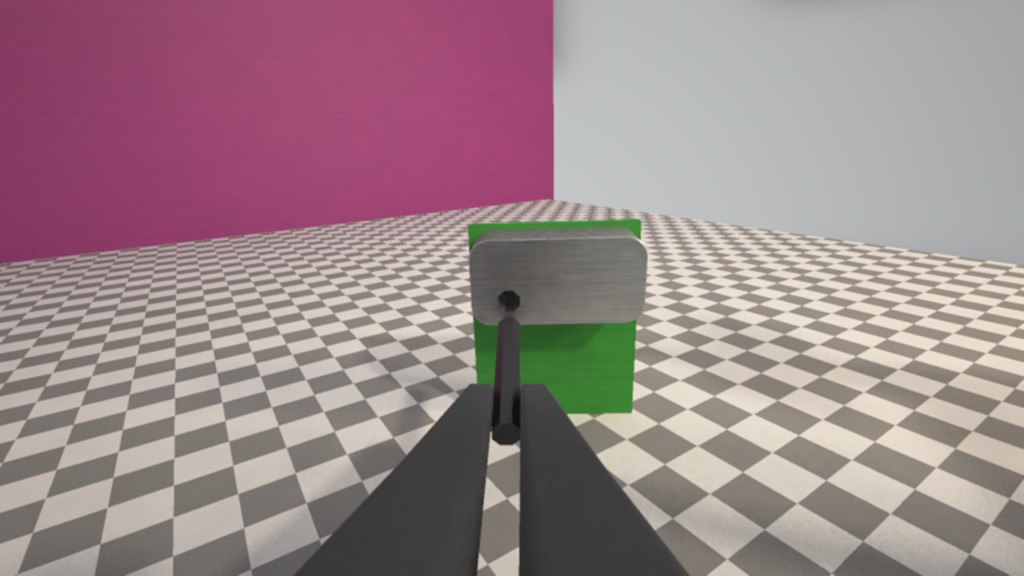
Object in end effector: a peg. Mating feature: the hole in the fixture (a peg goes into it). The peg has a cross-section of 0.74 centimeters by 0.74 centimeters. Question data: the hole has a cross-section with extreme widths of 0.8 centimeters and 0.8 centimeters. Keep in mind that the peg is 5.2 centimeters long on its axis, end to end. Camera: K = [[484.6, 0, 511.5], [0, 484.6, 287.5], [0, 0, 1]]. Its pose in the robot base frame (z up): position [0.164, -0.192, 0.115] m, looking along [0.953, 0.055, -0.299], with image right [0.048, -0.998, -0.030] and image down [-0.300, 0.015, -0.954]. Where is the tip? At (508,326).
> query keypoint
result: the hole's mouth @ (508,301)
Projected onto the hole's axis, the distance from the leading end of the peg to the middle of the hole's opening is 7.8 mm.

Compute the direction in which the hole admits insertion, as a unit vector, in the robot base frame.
[1.00, 0.03, 0.00]
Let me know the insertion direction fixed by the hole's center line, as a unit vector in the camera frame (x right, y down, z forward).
[0.02, -0.30, 0.95]
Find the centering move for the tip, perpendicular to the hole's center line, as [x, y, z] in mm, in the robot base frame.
[0.0, 0.0, 6.7]
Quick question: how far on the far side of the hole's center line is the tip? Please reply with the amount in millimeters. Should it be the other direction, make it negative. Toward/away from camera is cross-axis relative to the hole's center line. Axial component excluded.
6.6
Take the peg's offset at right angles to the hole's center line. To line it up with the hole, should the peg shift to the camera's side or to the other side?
the camera's side
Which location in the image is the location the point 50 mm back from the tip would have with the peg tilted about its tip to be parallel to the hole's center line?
(503,402)
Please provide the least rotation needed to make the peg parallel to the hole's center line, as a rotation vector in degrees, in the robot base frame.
[0, 9, -1]
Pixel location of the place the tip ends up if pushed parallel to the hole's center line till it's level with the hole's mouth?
(509,318)
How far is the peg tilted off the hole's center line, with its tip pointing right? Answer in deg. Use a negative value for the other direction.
-1
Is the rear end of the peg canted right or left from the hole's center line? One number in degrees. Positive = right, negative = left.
1
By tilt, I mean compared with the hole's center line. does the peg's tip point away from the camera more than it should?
no
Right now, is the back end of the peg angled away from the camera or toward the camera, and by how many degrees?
Away from the camera, 9 degrees
